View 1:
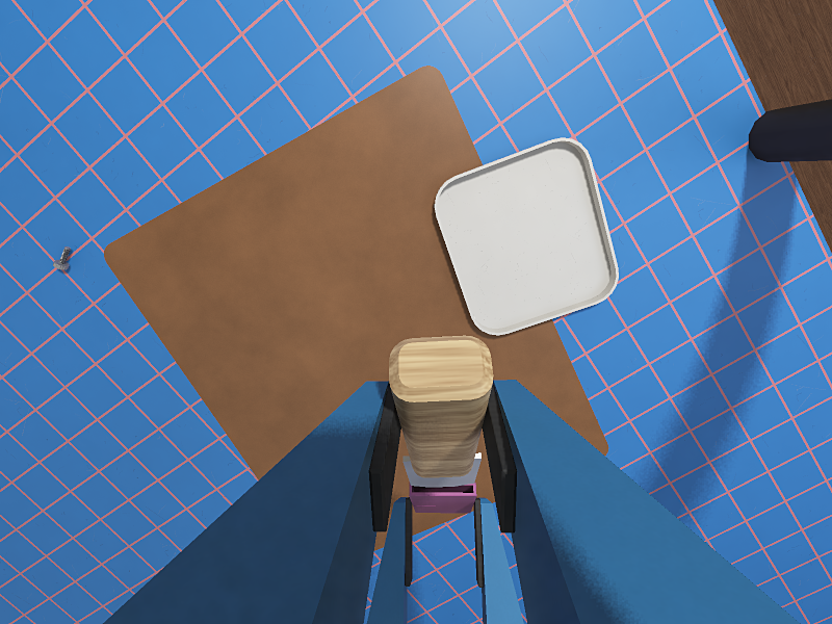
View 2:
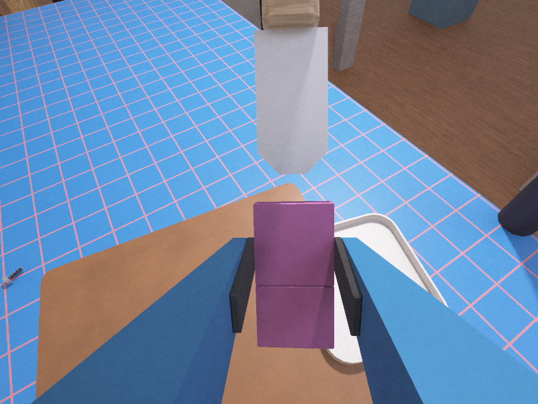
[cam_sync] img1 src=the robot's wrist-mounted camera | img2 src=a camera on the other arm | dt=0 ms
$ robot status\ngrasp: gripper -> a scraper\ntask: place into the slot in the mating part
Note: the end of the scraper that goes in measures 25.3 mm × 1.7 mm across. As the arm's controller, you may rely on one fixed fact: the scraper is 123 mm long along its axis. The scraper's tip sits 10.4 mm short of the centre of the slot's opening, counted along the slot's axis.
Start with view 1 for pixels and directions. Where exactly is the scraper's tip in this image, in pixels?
(442, 485)
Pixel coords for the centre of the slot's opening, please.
(442, 488)
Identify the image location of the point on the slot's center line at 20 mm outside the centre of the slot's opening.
(442, 479)
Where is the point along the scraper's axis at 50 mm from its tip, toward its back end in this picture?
(442, 457)
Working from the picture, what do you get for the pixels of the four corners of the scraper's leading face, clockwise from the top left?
(430, 485), (454, 484), (454, 486), (430, 487)
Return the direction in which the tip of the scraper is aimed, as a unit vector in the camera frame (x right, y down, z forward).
[0.06, 0.52, 0.85]
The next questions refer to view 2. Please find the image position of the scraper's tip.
(292, 174)
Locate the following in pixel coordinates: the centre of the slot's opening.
(293, 202)
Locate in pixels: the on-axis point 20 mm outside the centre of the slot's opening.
(292, 147)
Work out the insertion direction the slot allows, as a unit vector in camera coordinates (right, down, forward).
[0.02, 0.99, 0.11]
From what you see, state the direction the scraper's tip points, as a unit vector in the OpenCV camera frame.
[0.02, 0.99, 0.11]
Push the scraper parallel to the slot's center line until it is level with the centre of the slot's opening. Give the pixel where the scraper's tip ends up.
(293, 202)
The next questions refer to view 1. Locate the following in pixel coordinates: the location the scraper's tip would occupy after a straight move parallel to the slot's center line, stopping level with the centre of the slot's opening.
(442, 490)
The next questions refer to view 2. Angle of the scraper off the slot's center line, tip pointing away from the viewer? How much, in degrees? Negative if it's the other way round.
0
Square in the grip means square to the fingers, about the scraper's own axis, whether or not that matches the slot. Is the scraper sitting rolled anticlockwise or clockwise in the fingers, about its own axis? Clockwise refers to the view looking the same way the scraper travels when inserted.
anticlockwise
